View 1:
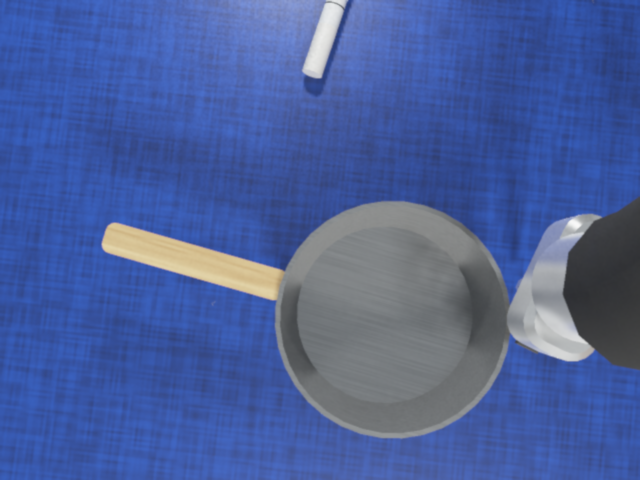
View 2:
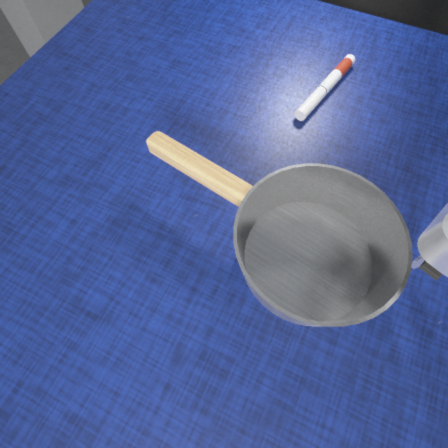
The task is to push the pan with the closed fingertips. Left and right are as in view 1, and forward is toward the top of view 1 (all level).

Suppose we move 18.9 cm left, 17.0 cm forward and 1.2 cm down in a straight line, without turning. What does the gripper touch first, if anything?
The pan
